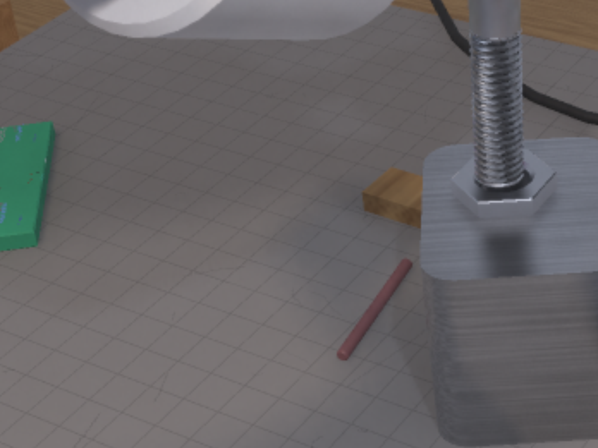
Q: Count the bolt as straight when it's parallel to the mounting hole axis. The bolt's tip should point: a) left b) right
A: b
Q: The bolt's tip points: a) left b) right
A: a
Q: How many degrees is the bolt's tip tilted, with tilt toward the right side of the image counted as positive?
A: -2°
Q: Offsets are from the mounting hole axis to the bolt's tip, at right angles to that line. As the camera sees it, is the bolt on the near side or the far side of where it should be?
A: the near side
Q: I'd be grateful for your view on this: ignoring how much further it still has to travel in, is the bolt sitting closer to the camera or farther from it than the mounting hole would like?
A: closer
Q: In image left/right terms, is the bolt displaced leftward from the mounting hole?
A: Yes
